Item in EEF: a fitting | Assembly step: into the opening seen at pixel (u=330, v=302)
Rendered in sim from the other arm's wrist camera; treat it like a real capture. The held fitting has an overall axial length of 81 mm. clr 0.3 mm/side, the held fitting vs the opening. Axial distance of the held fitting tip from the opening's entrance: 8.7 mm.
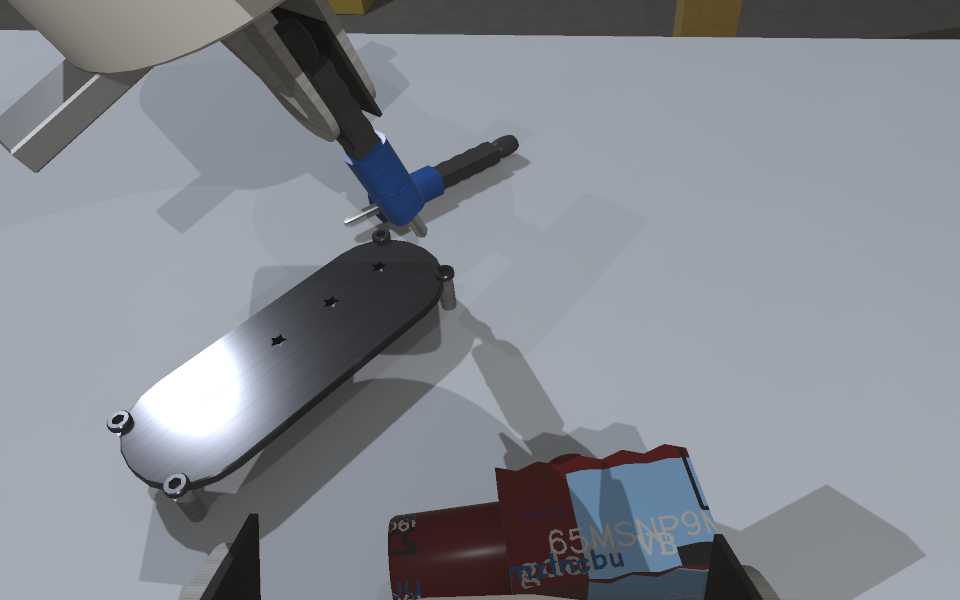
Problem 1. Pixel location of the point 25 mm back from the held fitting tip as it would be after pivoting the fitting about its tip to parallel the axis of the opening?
[413, 171]
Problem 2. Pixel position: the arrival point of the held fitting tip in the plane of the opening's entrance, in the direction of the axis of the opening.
[427, 255]
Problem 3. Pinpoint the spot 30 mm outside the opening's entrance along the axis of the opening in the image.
[306, 228]
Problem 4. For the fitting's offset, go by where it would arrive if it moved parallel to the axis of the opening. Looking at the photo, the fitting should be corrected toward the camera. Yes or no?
Yes
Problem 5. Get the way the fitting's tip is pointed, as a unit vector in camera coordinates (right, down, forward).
[0.34, 0.52, 0.78]
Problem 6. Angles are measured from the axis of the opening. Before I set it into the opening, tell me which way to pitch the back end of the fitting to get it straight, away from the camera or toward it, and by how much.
Away from the camera by 6°
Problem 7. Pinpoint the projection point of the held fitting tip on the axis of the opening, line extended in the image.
[324, 282]
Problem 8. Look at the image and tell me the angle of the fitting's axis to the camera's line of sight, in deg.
45
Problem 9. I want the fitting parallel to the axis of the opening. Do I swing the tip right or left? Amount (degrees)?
18° left
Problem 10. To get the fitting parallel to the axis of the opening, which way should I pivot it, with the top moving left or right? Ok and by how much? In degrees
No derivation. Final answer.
18° right
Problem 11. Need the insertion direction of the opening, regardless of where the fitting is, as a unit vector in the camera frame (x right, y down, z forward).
[0.08, 0.70, 0.71]
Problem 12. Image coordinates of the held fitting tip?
[424, 235]
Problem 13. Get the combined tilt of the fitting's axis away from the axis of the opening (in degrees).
19
